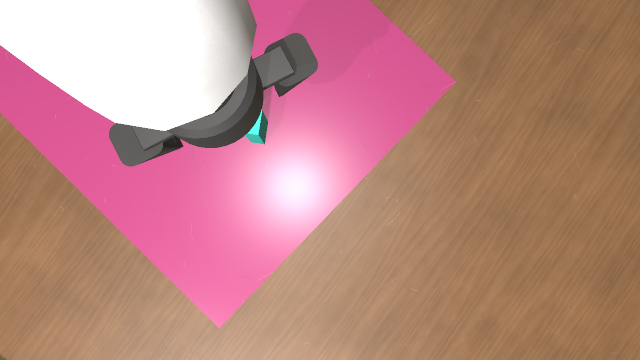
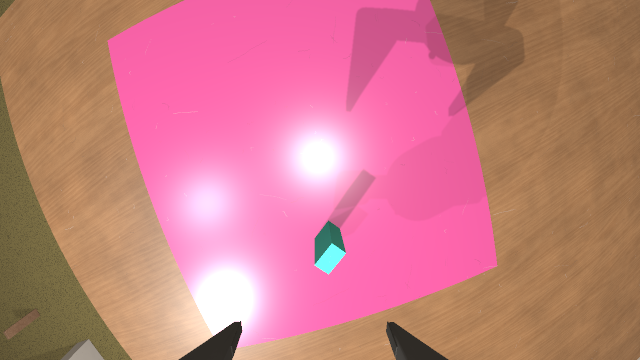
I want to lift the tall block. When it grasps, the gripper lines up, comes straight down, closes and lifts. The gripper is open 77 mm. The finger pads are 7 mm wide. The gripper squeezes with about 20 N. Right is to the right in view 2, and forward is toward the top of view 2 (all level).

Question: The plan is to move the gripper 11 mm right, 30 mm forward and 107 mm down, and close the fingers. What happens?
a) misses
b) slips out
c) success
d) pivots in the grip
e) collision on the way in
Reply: a
